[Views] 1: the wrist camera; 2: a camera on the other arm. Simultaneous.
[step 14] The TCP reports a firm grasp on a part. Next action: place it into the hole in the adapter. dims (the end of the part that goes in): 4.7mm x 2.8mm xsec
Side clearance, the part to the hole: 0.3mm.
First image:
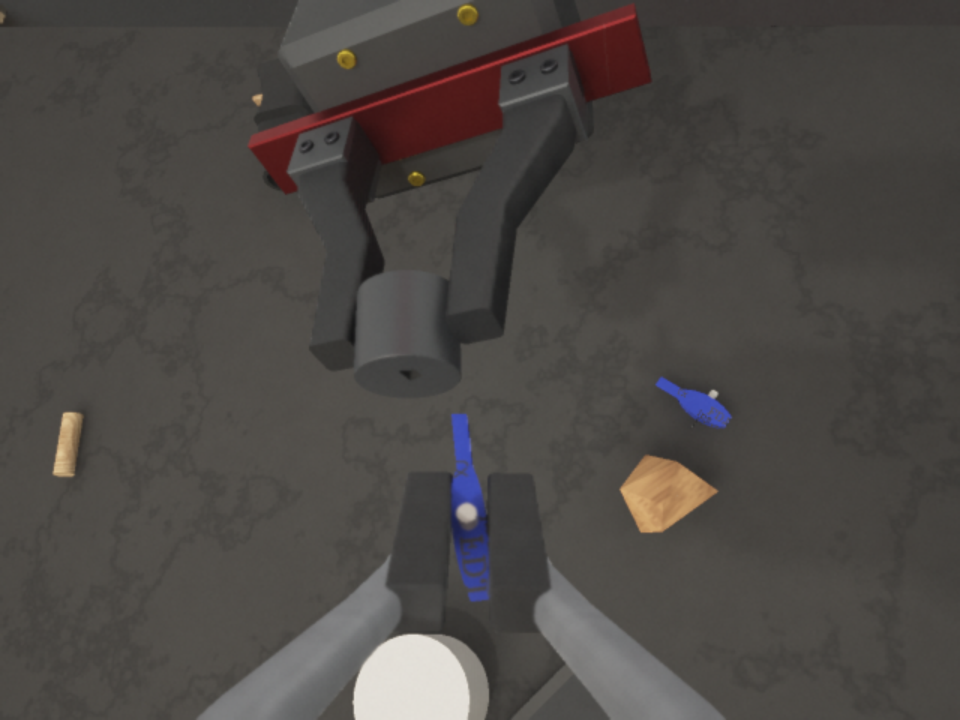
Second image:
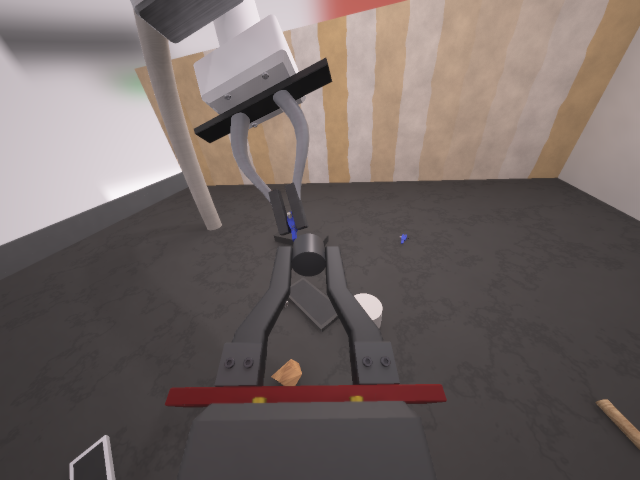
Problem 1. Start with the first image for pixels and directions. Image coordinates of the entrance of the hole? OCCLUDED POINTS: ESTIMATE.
[411, 374]
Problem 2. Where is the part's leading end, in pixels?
[460, 418]
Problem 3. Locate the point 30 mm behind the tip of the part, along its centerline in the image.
[475, 569]
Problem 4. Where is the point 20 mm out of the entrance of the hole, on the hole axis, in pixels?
[410, 470]
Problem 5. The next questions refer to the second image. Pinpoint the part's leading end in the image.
[294, 240]
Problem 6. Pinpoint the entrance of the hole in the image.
[306, 244]
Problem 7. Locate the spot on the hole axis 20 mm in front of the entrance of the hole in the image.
[306, 228]
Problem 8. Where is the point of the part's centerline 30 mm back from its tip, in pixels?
[292, 216]
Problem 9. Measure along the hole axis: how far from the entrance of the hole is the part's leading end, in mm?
10 mm
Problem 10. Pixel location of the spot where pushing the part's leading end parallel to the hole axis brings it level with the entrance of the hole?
[294, 248]
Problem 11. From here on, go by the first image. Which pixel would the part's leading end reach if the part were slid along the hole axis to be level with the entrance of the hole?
[459, 373]
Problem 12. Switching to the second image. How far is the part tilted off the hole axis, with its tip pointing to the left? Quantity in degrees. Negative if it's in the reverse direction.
-7
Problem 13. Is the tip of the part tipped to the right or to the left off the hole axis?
Right
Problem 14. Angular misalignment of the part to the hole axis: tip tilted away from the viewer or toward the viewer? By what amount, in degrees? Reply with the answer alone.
Away, 5°
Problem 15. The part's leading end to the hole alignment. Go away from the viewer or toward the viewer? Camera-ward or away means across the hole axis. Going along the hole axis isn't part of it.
Toward
